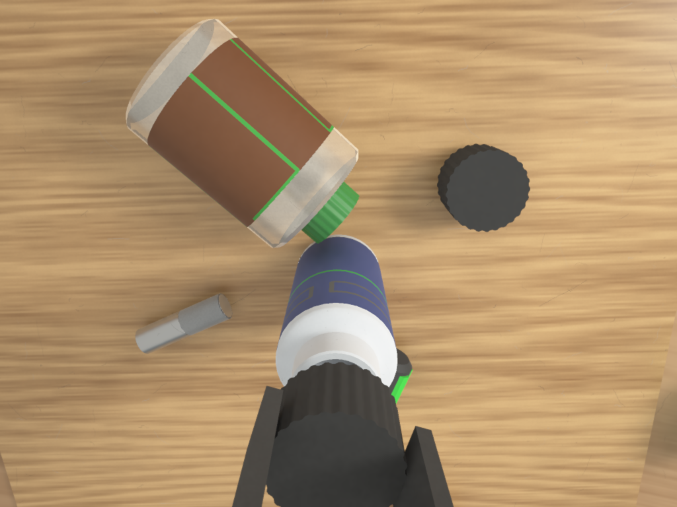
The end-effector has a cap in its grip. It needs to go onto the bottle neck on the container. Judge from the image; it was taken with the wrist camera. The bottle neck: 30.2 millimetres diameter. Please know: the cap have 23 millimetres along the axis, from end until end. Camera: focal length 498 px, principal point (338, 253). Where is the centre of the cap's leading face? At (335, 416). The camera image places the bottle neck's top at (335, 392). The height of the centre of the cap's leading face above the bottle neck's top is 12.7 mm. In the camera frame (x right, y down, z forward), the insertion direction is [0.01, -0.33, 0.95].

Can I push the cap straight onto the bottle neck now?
Yes. It's lined up and straight, so slide it straight on.
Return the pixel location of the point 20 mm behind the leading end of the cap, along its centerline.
(334, 464)
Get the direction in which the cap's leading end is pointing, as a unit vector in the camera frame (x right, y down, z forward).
[0.01, -0.33, 0.95]
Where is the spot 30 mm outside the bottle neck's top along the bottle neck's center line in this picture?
(334, 458)
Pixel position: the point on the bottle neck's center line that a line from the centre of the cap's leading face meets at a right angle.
(335, 417)
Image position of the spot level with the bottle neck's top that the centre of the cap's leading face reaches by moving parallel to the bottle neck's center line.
(336, 391)
